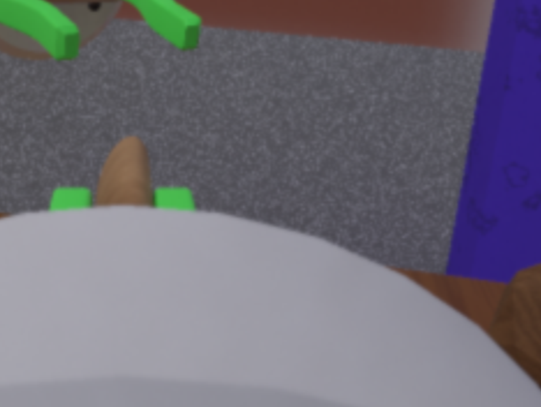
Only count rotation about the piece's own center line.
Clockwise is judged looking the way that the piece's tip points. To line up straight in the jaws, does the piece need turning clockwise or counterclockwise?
Counterclockwise

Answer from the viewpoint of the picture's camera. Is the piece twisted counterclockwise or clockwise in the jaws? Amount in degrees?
12.5 degrees clockwise

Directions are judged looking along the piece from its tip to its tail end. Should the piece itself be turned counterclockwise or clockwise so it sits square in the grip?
Clockwise
